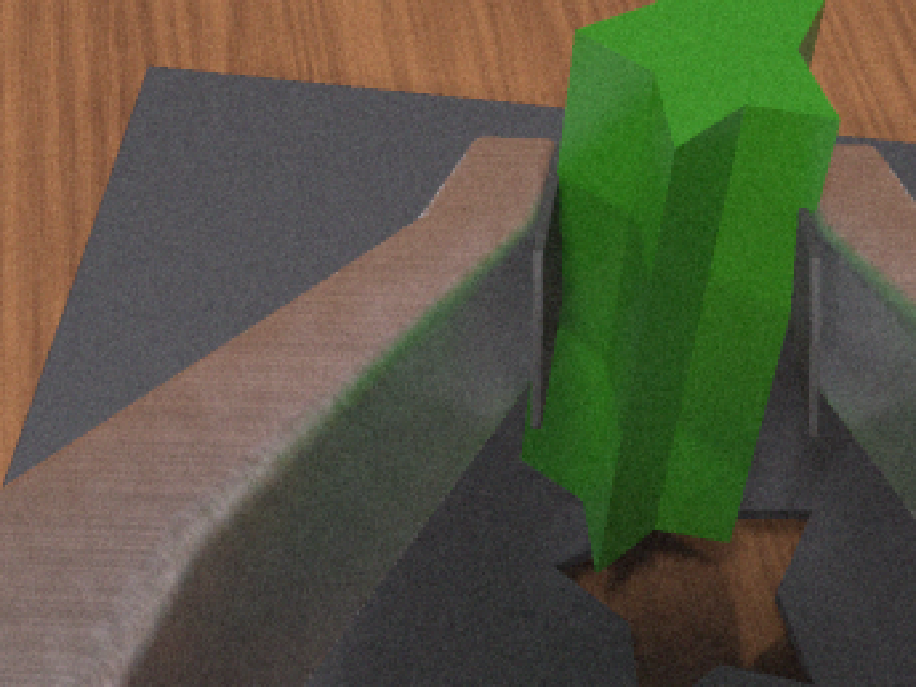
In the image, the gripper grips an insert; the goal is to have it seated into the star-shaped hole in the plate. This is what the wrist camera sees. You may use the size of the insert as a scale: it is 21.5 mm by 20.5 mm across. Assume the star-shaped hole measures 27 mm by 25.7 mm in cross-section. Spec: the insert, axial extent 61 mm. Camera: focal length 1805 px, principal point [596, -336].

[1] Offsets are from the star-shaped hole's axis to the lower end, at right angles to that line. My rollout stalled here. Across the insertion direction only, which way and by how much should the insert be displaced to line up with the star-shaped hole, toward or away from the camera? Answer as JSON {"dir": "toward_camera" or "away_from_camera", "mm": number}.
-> {"dir": "toward_camera", "mm": 6}
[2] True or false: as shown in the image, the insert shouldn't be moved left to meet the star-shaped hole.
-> True
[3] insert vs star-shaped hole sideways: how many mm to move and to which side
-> 8 mm, right
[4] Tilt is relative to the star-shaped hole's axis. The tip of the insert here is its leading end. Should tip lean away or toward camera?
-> away
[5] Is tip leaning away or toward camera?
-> toward
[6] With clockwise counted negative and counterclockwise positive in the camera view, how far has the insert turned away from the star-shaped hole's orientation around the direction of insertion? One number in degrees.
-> +2.6°
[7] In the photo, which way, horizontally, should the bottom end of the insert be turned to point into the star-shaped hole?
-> Right
